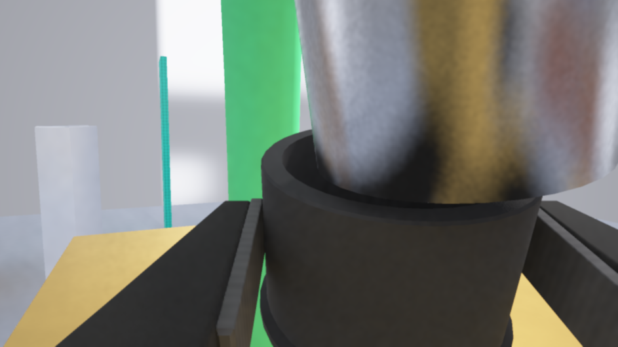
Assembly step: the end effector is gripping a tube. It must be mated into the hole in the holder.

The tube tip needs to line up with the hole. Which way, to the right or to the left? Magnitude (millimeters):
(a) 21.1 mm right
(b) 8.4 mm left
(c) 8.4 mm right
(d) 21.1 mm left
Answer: b
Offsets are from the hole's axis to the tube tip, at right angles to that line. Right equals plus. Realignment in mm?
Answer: -8.4 mm
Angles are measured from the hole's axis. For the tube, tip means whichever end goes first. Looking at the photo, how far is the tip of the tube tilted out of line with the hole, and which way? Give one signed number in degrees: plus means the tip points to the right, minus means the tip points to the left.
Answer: 9.1°
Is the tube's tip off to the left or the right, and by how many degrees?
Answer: The right, 9.1°
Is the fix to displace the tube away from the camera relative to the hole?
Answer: Yes
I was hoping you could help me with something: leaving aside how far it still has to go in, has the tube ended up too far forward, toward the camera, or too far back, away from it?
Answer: forward
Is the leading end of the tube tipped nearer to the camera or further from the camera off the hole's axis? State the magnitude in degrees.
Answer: 1.6 degrees nearer
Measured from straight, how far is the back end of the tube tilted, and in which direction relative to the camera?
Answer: 1.6°, away from the camera
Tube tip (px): [446, 149]
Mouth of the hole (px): [392, 156]
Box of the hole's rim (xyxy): [282, 127, 516, 208]
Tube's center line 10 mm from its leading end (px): [445, 82]
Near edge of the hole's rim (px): [377, 205]
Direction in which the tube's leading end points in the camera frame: [0.14, 0.94, 0.30]
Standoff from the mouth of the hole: 4.6 mm
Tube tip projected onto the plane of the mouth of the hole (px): [442, 177]
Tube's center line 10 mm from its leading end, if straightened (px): [457, 82]
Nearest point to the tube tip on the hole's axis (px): [394, 132]
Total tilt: 9.2 degrees
